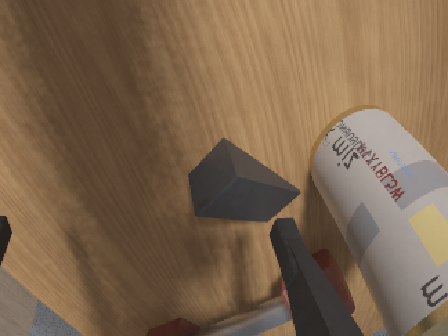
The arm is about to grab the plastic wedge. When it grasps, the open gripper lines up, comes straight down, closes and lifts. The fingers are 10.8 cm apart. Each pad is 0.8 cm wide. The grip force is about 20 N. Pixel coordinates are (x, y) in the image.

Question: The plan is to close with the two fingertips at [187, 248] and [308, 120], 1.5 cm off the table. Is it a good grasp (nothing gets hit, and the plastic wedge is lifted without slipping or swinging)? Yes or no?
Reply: Yes
